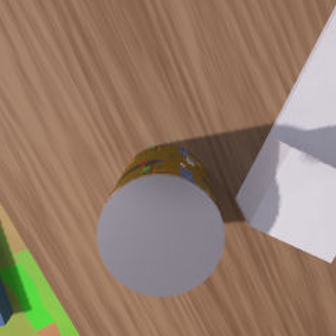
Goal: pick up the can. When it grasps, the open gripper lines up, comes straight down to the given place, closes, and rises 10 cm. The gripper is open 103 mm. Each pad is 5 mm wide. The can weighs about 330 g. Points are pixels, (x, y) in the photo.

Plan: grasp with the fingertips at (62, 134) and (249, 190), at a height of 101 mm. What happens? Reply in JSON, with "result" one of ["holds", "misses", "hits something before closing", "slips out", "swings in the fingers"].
{"result": "slips out"}
